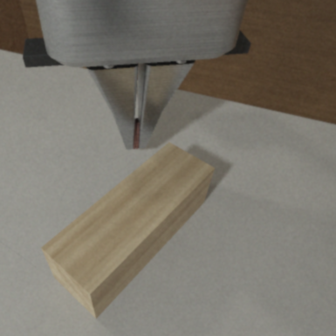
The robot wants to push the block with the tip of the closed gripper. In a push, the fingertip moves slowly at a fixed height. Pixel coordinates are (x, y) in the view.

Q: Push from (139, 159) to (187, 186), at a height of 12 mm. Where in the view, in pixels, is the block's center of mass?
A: (136, 221)

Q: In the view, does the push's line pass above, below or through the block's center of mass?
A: Above it

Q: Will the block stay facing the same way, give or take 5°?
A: No.
